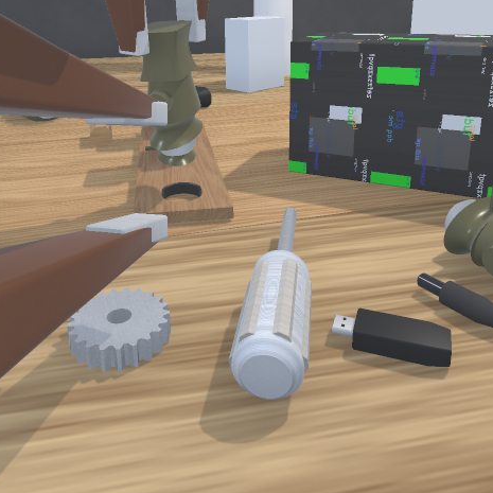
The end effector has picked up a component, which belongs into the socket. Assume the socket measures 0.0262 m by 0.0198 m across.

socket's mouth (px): (181, 191)
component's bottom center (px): (179, 147)
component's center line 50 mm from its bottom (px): (166, 52)
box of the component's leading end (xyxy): [162, 139, 195, 156]
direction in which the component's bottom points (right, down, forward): [0.08, 0.92, 0.38]

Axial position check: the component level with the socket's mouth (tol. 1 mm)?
no
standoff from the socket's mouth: 25 mm
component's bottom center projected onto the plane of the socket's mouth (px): (181, 191)
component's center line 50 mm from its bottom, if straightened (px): (174, 49)

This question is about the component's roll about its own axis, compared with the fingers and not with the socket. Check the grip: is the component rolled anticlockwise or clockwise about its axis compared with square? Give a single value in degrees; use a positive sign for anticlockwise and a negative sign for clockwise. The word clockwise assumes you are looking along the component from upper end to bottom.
+26.3

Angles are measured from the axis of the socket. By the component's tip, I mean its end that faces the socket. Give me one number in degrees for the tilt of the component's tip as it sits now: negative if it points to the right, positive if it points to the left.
-4.2°

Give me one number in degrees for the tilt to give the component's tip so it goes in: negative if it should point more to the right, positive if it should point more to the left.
+4.2°

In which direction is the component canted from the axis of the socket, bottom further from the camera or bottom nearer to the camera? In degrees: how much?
further, 5.6°

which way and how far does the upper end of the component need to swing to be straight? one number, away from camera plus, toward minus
+5.6°

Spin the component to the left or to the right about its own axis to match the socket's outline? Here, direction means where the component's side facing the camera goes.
right

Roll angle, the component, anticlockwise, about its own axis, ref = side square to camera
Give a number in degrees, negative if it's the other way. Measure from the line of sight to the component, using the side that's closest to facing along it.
-20.4
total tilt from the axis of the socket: 7.0°
